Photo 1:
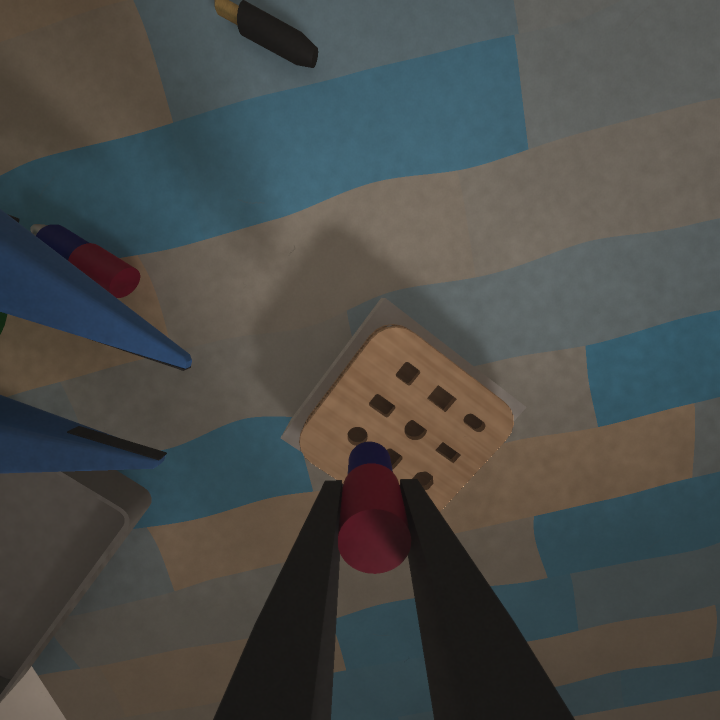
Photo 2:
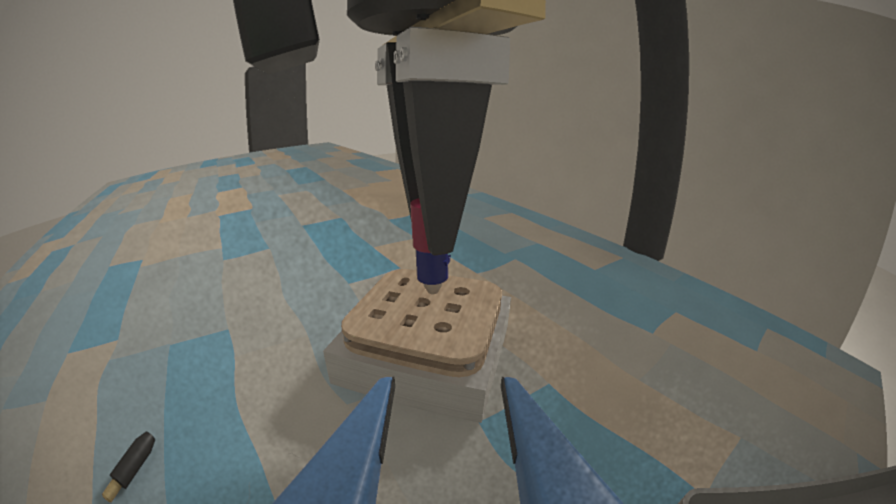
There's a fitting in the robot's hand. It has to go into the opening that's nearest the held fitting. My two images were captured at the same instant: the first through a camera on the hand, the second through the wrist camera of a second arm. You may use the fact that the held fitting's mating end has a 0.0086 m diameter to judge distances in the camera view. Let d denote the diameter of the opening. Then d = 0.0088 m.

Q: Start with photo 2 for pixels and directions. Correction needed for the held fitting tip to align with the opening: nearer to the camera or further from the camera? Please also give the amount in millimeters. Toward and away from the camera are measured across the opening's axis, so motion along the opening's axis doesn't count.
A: 2.7 mm nearer

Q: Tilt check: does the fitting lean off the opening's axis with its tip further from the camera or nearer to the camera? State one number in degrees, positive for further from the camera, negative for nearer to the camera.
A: 1

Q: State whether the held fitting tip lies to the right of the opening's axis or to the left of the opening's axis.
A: left

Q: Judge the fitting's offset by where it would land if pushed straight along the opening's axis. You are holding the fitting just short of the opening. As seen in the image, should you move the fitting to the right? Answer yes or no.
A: Yes
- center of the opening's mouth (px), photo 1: x=357, y=436
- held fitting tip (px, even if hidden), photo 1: x=368, y=450
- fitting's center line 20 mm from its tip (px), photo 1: x=370, y=482
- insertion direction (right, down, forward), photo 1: [-0.01, -0.21, 0.98]
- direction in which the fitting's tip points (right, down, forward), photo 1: [0.00, -0.17, 0.98]
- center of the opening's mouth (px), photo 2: x=442, y=327
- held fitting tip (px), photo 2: x=433, y=291
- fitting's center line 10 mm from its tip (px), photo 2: x=432, y=272
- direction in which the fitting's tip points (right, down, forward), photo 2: [0.01, 0.91, 0.42]
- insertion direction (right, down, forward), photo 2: [-0.03, 0.91, 0.41]
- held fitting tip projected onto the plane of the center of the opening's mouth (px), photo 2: x=432, y=323
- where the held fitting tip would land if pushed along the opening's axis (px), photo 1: x=367, y=428

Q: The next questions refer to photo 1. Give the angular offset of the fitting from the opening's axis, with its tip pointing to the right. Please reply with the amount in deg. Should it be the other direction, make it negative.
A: 0
